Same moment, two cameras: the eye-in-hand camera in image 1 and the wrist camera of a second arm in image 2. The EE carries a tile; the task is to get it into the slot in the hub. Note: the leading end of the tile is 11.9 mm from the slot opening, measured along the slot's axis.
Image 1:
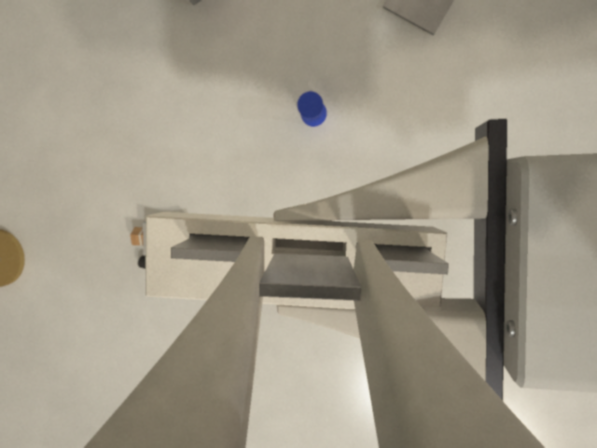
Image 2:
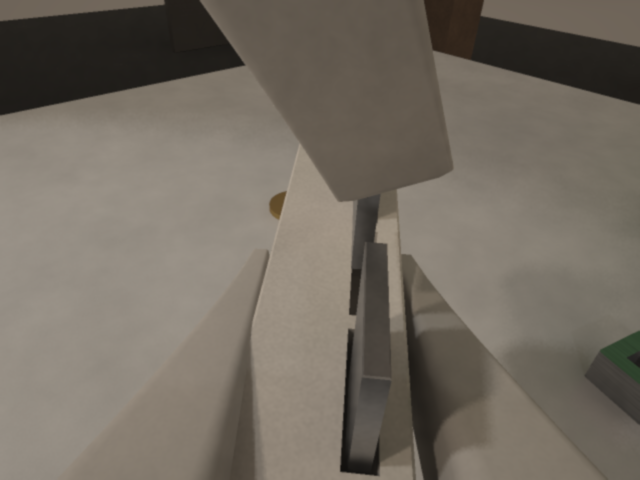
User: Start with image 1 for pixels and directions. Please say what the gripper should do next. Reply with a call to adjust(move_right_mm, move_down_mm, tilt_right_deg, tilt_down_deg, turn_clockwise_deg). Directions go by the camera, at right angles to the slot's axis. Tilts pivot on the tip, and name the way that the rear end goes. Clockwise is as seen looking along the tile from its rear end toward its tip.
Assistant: adjust(-0.7, -1.9, 0, 0, 1)
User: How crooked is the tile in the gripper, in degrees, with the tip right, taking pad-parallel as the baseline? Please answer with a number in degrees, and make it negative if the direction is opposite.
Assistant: 3
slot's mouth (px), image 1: x=308, y=248
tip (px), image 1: x=310, y=260
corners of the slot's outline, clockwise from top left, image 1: x=272, y=237, x=346, y=242, x=345, y=258, x=271, y=254
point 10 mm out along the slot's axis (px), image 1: x=308, y=253
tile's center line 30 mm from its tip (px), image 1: x=309, y=283
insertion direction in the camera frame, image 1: [0.04, -0.11, 0.99]
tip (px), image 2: x=360, y=228
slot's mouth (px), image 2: x=364, y=269
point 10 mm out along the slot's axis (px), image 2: x=369, y=233
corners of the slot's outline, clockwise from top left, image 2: x=353, y=230, x=377, y=232, x=378, y=317, x=348, y=315
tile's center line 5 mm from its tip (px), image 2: x=363, y=207
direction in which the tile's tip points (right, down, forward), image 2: [-0.03, 0.76, 0.65]
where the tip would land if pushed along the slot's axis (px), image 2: x=356, y=271
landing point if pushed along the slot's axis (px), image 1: x=311, y=253
